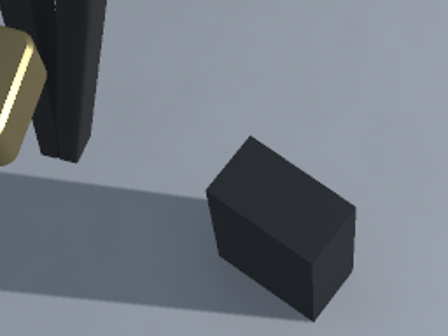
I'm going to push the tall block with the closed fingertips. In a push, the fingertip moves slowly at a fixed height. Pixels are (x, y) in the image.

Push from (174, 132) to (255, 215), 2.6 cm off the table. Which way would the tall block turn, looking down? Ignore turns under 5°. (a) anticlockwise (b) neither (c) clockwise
b
